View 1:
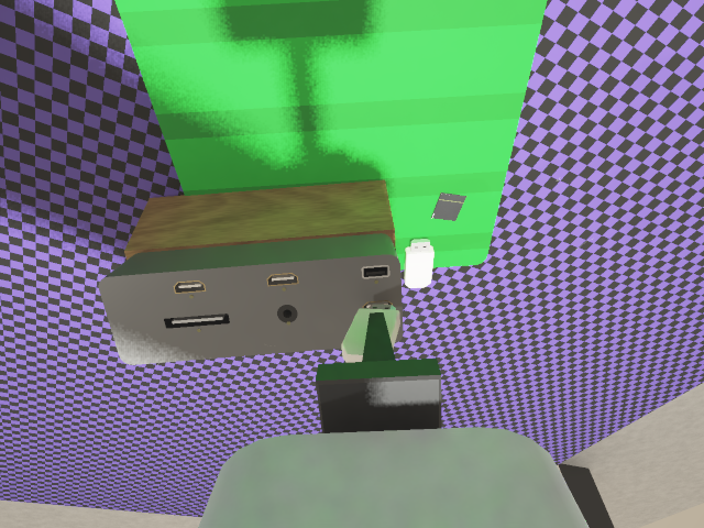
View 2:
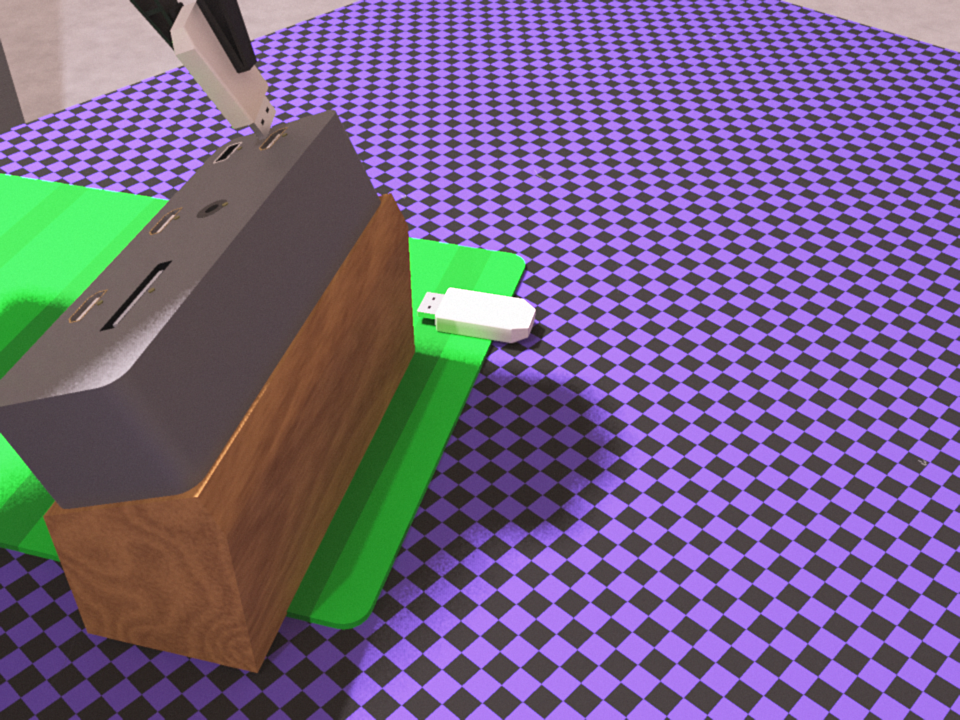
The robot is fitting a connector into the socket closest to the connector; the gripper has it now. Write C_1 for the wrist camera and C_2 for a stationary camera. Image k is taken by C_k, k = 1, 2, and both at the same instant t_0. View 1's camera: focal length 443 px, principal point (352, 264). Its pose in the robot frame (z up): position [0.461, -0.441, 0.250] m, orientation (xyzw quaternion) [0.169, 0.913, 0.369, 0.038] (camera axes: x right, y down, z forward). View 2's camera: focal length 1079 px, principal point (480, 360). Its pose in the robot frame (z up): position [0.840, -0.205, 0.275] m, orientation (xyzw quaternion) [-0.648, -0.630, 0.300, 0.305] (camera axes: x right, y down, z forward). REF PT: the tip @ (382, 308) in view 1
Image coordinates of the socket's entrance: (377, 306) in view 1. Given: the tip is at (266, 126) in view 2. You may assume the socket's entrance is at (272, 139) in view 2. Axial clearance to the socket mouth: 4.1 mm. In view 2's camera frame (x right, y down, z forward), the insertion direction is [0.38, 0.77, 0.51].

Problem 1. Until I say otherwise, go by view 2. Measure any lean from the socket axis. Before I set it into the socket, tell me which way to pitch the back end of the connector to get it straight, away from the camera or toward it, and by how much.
Away from the camera by 13°
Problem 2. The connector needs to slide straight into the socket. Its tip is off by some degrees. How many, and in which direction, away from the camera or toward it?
13 degrees, away from the camera.
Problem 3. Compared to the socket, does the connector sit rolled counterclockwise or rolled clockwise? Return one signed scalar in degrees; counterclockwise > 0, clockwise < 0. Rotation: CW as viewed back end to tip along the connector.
0
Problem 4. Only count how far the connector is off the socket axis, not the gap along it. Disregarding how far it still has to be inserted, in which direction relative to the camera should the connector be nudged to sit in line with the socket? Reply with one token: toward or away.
toward
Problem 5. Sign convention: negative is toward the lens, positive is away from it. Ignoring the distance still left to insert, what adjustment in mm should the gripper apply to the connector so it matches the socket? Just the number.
-2.3
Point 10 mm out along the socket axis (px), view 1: (379, 315)
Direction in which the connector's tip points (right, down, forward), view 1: [0.24, -0.38, 0.90]
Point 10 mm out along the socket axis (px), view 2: (258, 113)
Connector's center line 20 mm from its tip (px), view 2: (233, 82)
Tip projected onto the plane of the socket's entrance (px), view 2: (272, 137)
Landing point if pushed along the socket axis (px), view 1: (381, 304)
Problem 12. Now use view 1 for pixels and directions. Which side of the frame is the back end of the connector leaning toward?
Left
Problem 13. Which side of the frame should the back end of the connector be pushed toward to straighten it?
Right
